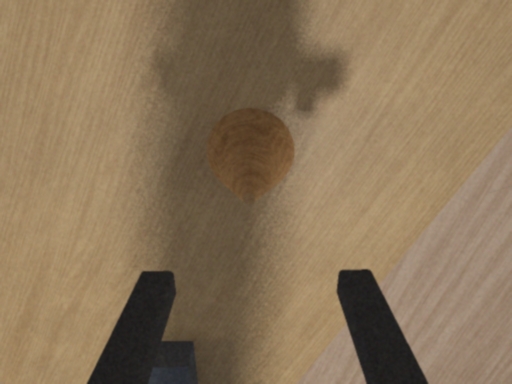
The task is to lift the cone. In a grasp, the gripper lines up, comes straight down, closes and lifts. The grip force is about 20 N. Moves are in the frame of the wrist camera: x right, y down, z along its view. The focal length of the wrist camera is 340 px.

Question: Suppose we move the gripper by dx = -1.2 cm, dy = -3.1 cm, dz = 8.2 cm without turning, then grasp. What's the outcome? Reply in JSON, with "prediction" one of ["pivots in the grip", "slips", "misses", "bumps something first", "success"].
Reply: {"prediction": "success"}

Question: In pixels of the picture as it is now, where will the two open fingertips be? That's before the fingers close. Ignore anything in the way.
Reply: (188, 189) and (280, 189)

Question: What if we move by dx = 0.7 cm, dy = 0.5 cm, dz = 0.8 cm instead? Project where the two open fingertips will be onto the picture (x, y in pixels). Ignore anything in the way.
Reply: (201, 288) and (351, 287)

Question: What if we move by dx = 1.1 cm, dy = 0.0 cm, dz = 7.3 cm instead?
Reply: (227, 246) and (325, 245)

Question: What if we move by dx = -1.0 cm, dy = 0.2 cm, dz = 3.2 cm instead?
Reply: (169, 267) and (294, 266)

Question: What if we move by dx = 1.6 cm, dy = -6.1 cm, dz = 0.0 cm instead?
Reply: (225, 96) and (386, 95)

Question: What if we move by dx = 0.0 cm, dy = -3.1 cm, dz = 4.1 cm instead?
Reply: (197, 188) and (315, 187)

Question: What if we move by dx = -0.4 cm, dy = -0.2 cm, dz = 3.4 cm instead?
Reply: (186, 256) and (309, 255)

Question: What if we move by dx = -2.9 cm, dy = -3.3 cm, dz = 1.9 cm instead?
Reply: (113, 182) and (250, 181)

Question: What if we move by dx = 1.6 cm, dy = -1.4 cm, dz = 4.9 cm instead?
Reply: (235, 224) and (346, 223)
